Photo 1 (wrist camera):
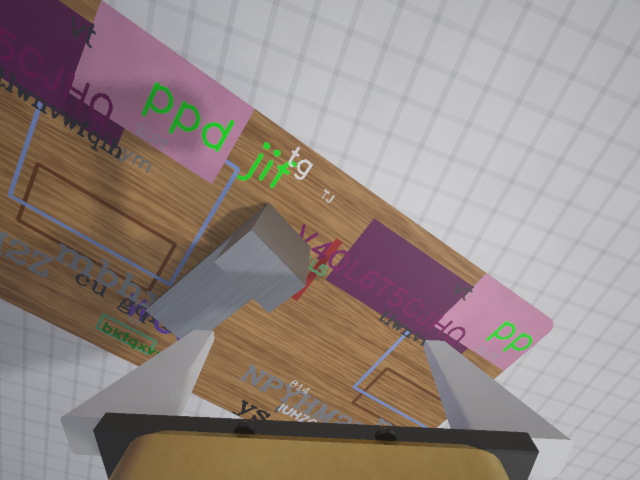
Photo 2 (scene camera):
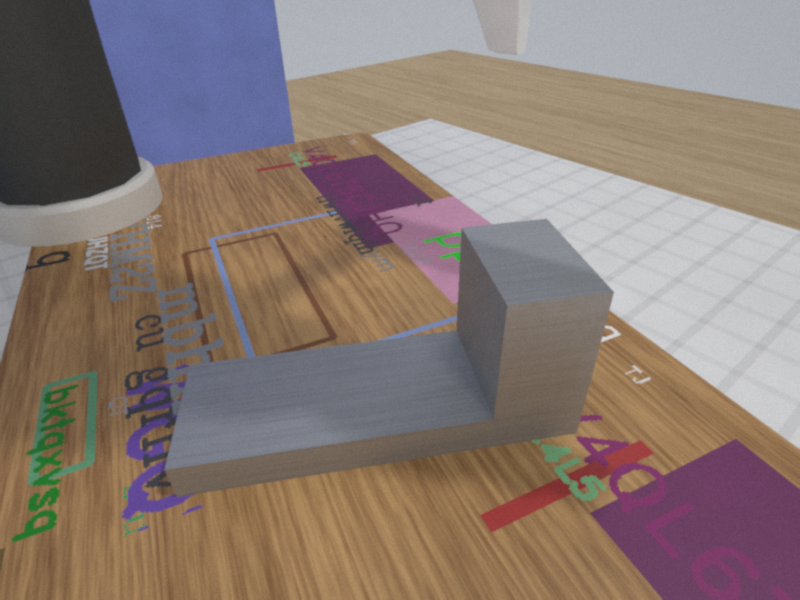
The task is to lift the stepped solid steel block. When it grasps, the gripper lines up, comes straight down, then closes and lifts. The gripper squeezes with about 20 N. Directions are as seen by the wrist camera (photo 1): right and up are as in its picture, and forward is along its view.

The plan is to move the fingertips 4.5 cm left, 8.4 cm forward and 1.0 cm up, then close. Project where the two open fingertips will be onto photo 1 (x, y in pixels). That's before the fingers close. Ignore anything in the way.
[186, 281] and [314, 287]

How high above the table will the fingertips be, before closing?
2.4 cm

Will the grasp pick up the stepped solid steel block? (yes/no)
no

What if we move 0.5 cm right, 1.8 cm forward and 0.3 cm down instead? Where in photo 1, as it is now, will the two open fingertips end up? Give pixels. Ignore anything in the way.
[238, 329] and [422, 338]

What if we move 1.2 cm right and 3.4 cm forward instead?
[260, 315] and [427, 322]

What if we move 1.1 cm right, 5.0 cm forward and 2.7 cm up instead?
[263, 259] and [415, 266]

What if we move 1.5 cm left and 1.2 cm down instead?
[177, 364] and [387, 374]
